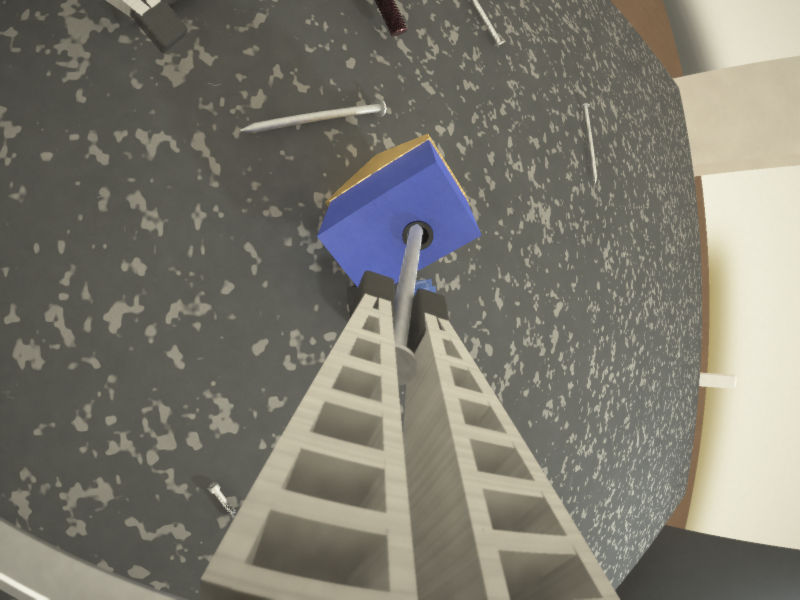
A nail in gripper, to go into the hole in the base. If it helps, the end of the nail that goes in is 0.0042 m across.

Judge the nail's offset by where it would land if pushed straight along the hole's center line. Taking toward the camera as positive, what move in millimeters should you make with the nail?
-7 mm

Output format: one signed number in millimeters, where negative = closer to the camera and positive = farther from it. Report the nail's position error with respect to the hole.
-7

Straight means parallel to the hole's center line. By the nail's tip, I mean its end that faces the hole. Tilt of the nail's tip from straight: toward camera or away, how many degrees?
Away, 3°

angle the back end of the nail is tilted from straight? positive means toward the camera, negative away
+3°

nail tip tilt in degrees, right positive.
5

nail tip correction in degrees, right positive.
-5
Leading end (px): [417, 224]
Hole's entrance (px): [417, 236]
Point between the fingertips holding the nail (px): [400, 297]
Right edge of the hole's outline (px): [428, 235]
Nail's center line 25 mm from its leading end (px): [411, 255]
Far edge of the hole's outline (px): [418, 245]
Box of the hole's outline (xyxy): [407, 227, 428, 245]
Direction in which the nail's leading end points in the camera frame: [0.10, -0.49, 0.86]
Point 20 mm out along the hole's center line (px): [420, 263]
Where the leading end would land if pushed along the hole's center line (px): [416, 217]
